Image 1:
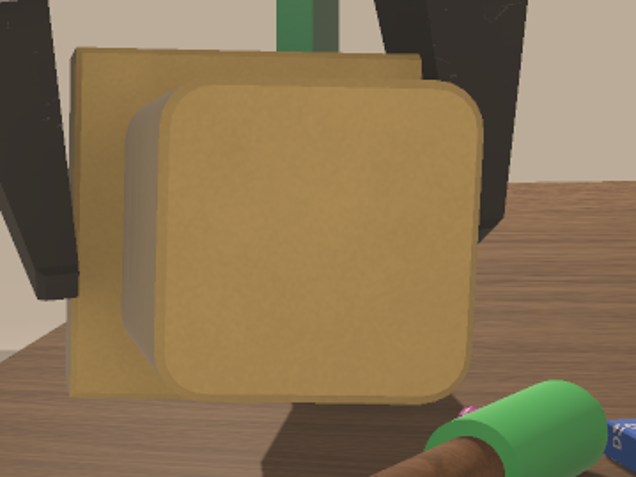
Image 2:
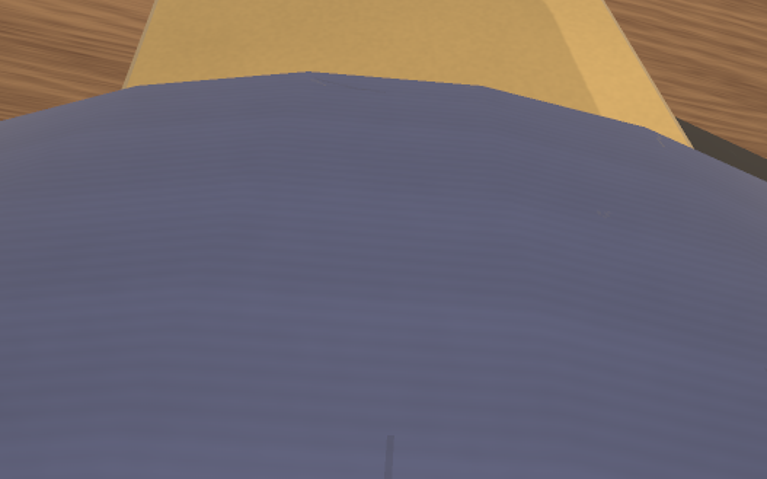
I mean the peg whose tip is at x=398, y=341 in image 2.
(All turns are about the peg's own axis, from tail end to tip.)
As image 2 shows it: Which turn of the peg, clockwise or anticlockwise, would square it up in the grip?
clockwise
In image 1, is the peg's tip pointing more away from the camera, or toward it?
toward
